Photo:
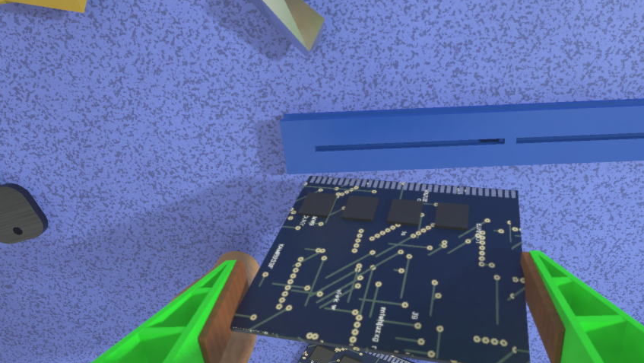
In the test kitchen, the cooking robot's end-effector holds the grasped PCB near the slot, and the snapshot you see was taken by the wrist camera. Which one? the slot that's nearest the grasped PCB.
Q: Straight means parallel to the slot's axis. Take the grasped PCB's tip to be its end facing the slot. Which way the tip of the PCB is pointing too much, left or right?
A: It points too much to the right.
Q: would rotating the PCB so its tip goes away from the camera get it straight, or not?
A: yes
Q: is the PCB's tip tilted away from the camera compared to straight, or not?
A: no
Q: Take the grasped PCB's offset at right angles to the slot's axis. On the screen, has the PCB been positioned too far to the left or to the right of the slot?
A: It has been positioned too far to the left.
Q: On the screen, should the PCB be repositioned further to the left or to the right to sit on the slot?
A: It should be repositioned further to the right.
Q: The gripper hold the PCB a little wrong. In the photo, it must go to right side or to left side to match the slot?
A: Right side
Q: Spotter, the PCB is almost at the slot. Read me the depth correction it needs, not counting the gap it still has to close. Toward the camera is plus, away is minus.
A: +5 mm
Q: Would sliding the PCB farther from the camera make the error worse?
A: Yes
